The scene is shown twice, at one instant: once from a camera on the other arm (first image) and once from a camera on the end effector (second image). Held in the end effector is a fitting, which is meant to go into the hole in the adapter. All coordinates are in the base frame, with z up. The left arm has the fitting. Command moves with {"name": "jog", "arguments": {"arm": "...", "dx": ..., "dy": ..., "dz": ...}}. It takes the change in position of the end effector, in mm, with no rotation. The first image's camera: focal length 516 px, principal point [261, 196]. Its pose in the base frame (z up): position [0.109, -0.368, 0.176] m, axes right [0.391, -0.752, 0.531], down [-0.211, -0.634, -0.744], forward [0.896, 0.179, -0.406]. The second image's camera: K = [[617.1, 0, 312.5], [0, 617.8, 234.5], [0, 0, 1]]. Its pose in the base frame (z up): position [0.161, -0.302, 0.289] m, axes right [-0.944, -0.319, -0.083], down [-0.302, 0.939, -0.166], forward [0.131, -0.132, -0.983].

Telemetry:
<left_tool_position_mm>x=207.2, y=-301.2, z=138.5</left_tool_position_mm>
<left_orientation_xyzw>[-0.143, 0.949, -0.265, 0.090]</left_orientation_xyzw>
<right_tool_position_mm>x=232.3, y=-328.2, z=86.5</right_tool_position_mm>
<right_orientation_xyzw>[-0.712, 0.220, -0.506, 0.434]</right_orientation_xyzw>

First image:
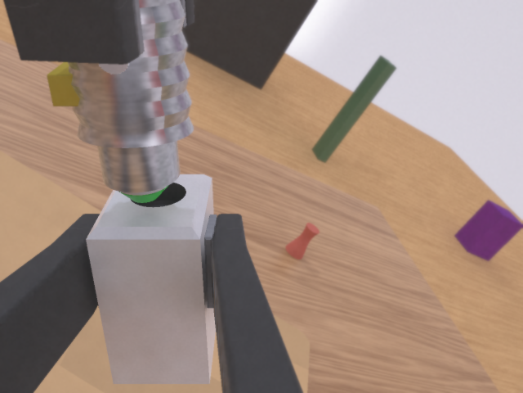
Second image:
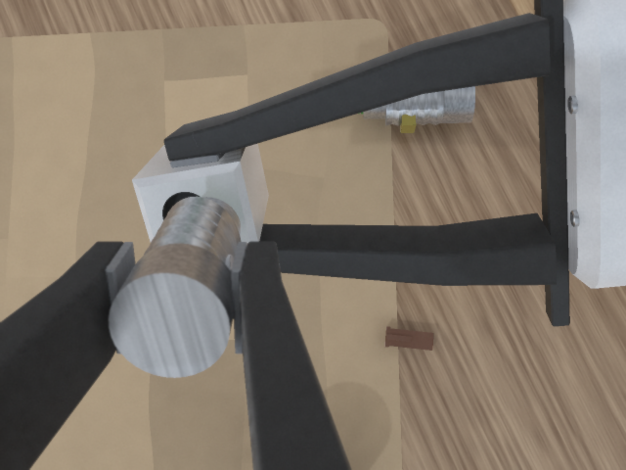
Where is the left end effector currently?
x=207.2, y=-301.2, z=138.5
